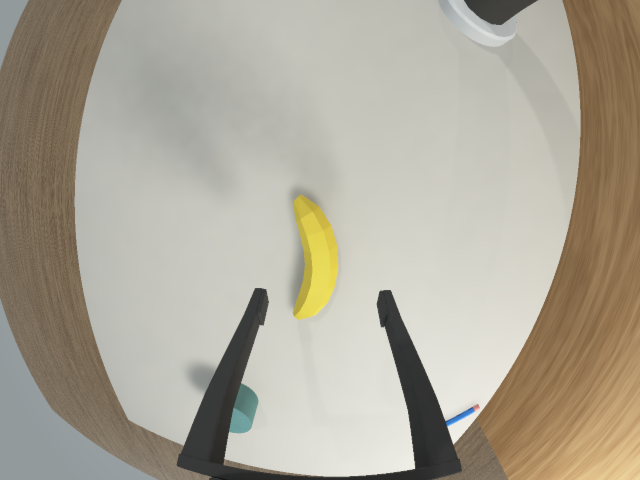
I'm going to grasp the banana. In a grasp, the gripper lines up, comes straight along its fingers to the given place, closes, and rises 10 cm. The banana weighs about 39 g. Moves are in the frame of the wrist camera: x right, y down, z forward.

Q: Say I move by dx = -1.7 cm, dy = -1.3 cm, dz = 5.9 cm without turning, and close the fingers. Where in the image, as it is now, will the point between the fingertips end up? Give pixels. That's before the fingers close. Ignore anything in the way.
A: (301, 264)

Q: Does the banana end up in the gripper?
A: Yes.
